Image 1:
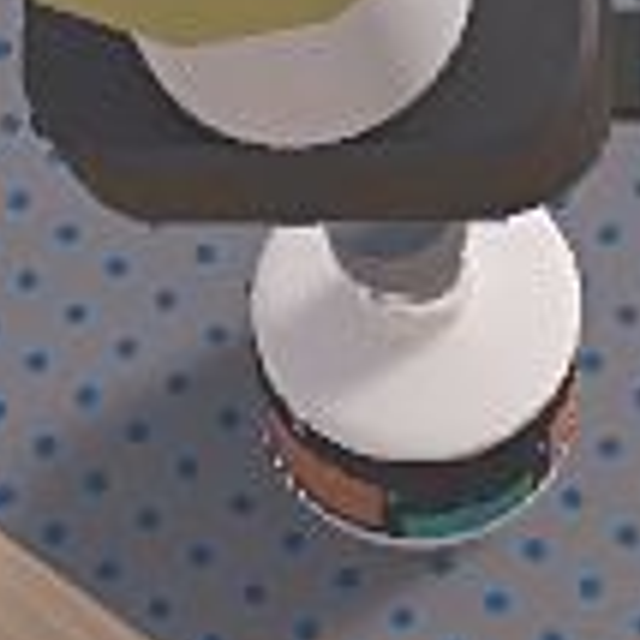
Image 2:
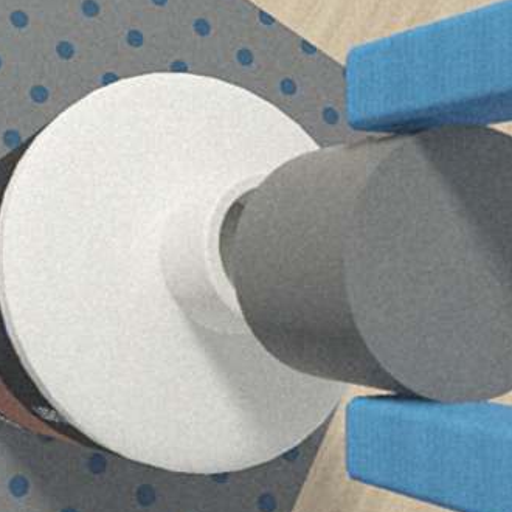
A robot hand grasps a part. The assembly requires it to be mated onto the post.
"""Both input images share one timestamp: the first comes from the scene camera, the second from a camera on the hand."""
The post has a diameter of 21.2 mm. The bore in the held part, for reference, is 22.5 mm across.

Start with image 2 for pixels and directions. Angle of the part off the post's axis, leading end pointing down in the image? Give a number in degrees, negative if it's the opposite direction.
-7

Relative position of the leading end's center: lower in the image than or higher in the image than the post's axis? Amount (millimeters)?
2.6 mm lower

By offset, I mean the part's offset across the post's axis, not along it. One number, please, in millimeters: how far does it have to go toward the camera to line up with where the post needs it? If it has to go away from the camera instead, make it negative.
-2.5 mm

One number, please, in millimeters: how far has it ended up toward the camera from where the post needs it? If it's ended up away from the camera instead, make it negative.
+2.5 mm
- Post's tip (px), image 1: [415, 262]
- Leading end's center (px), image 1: [399, 228]
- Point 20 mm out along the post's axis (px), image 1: [414, 212]
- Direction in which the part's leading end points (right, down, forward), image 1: [0.16, 0.57, 0.80]
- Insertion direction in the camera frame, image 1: [0.03, 0.58, 0.81]
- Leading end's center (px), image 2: [332, 263]
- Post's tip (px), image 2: [279, 250]
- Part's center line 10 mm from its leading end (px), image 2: [423, 263]
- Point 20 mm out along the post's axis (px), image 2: [441, 220]
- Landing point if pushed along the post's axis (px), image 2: [267, 272]
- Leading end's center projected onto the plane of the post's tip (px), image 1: [399, 251]
